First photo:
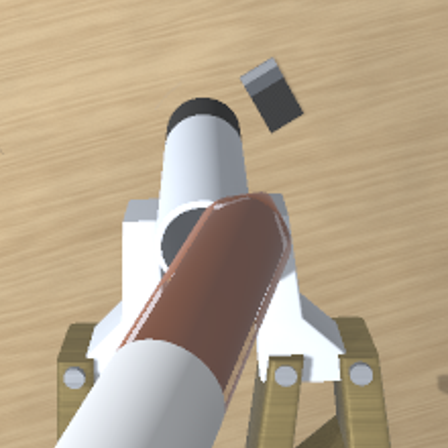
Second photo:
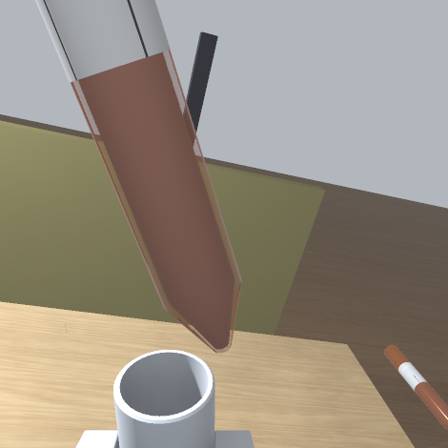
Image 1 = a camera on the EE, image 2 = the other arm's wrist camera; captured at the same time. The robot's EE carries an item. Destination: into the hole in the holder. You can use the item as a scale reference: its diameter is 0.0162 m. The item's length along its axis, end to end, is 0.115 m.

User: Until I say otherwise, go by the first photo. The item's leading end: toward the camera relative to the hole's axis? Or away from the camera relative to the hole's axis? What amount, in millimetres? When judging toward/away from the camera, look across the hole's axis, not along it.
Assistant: Toward, 9.1 mm

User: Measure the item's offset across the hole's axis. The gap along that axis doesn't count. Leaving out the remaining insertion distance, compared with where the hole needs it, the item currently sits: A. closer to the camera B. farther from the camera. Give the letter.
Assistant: A

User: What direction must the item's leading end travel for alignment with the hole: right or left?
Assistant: Left

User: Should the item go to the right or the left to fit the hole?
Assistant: It should go to the left.

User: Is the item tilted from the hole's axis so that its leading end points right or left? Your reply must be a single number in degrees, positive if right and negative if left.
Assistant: 17

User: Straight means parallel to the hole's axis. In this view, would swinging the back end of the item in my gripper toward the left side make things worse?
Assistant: Yes

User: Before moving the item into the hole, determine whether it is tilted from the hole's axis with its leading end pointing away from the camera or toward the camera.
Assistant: Toward

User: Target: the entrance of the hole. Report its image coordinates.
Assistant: (204, 247)

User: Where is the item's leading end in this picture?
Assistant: (262, 201)

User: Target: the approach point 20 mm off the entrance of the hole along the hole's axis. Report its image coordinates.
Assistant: (205, 300)

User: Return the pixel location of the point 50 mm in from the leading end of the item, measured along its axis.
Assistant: (181, 359)

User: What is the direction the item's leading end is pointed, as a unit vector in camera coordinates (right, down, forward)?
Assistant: [0.40, -0.34, 0.85]

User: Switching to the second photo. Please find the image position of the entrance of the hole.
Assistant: (164, 381)

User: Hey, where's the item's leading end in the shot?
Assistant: (222, 346)

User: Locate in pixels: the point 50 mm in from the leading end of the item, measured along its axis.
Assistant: (137, 113)

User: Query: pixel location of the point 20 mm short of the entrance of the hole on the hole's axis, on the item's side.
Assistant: (159, 289)

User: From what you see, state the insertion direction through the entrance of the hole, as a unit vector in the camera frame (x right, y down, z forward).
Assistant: [0.00, 0.92, 0.38]

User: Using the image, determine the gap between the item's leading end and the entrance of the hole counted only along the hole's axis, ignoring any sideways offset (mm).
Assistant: 0.7 mm

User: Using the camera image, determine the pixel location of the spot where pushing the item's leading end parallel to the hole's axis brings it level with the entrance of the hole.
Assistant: (222, 349)

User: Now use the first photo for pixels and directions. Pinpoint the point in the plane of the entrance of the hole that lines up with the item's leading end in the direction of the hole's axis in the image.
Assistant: (262, 200)

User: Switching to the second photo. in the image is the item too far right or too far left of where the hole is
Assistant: too far right

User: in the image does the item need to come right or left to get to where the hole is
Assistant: left

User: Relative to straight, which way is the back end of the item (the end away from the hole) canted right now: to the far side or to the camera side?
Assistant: Camera side

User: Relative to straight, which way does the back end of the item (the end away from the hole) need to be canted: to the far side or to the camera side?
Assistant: Far side
